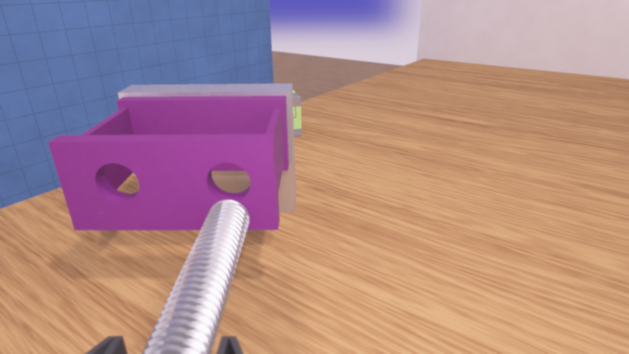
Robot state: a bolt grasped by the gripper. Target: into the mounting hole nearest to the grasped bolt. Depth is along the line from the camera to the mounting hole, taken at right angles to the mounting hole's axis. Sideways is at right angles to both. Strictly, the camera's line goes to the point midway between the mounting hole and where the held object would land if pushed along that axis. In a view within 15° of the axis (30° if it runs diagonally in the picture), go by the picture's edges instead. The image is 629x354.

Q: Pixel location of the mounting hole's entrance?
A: [228, 182]
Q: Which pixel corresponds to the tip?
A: [229, 216]
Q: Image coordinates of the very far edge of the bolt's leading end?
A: [223, 231]
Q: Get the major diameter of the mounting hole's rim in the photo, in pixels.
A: 44 px
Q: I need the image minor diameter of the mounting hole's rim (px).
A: 38 px
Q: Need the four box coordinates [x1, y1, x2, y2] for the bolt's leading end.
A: [210, 200, 248, 232]
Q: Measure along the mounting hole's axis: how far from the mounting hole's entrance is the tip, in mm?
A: 1 mm
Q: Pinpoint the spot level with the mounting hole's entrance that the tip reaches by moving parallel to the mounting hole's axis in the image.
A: [230, 215]
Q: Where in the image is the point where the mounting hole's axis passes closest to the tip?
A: [228, 183]
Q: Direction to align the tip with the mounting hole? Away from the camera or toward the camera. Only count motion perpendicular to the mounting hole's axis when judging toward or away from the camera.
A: Toward
